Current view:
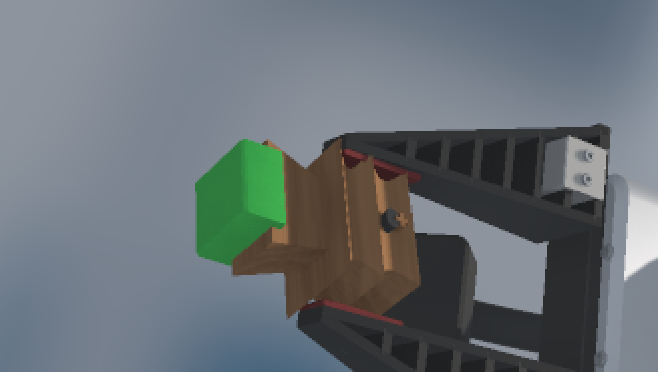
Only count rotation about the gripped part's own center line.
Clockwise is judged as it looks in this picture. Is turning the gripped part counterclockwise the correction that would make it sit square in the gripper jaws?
no
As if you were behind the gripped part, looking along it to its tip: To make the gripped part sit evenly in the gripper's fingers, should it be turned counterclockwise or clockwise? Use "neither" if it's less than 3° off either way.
counterclockwise
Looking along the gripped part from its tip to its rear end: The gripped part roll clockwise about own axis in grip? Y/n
no
